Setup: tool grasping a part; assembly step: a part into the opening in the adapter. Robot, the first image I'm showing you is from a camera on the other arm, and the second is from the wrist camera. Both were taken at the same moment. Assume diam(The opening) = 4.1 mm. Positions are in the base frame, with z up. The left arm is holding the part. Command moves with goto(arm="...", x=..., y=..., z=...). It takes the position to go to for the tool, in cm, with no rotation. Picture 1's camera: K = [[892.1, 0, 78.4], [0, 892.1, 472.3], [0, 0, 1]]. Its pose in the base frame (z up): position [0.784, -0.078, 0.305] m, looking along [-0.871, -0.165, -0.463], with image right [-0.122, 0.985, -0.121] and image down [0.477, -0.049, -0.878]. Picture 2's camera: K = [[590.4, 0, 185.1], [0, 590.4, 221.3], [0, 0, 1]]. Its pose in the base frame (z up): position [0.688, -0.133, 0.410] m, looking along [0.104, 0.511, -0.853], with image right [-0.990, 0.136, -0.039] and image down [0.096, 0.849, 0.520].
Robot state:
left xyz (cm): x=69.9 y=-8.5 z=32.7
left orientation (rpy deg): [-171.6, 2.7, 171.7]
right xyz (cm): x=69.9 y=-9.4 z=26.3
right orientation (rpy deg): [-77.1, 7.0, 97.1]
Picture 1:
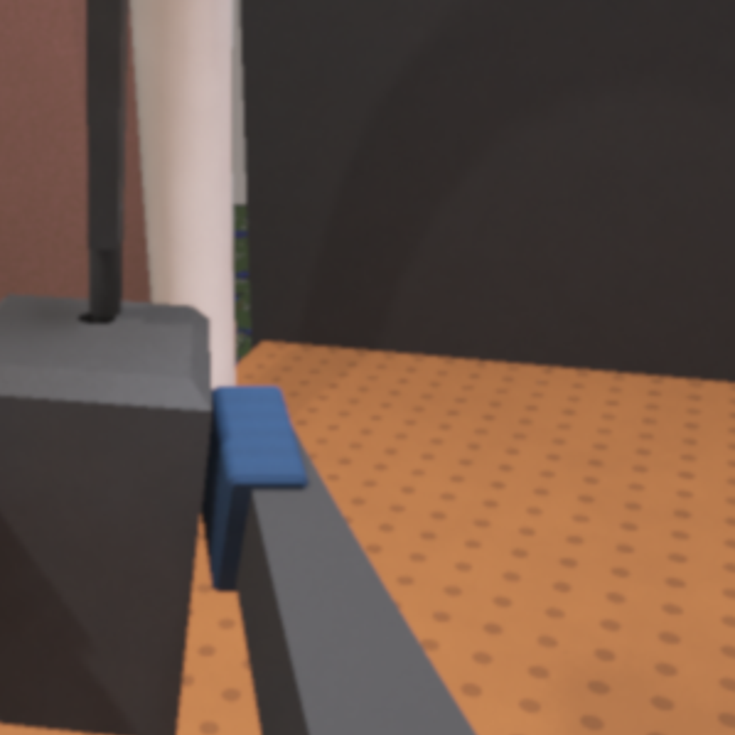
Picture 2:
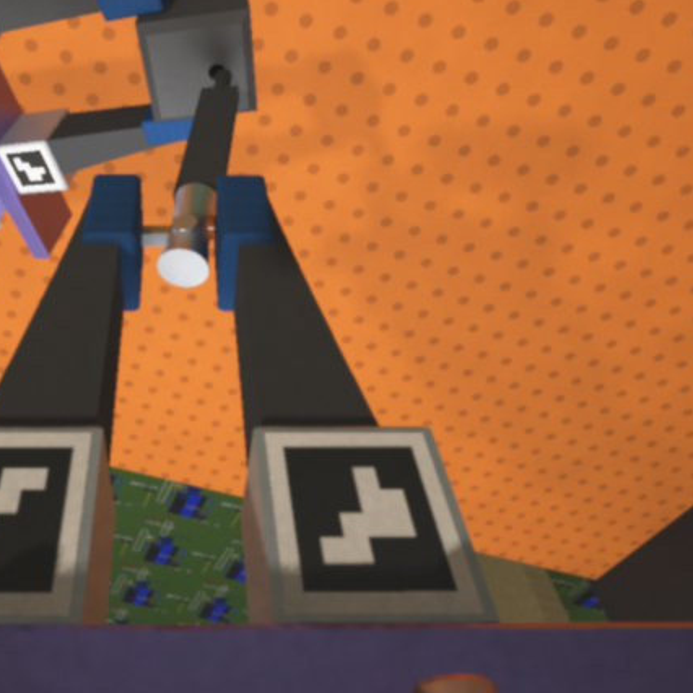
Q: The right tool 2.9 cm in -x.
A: goto(arm="right", x=67.0, y=-9.4, z=26.3)

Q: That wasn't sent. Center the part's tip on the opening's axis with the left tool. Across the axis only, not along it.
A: goto(arm="left", x=70.1, y=-8.6, z=32.7)

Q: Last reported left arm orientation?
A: [-171.6, 2.7, 171.7]
